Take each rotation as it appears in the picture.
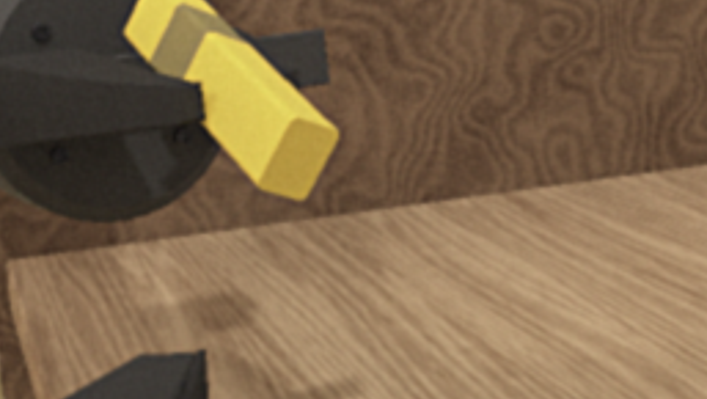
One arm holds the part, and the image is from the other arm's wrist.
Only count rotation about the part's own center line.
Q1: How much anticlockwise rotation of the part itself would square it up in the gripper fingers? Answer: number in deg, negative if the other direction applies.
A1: 26

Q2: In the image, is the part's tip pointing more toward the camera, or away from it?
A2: Toward

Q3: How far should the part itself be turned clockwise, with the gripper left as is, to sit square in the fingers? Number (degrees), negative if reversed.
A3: -26
